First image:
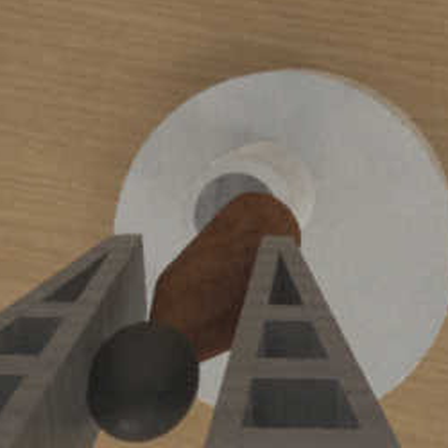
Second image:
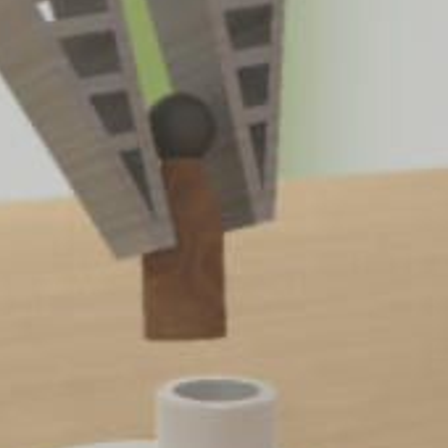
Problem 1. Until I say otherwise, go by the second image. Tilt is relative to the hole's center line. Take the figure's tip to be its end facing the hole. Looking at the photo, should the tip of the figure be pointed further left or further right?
It should be pointed further left.
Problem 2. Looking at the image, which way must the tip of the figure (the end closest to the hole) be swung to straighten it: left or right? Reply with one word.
left
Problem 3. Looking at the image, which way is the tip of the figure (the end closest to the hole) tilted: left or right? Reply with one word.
right
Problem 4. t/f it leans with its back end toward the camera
false
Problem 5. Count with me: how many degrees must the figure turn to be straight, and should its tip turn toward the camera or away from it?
16.1 degrees, away from the camera.
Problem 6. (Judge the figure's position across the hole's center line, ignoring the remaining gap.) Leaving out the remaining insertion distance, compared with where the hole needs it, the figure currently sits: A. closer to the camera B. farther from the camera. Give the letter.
A
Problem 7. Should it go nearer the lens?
No
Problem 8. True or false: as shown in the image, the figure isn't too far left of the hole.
False
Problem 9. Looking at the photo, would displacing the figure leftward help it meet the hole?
No
